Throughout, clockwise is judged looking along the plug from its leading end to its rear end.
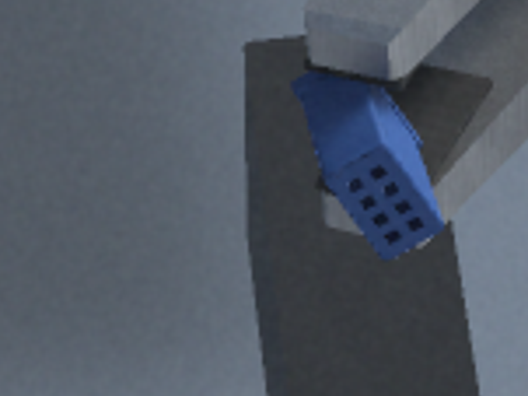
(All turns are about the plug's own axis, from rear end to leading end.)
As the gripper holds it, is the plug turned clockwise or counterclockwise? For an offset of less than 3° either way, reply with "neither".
counterclockwise
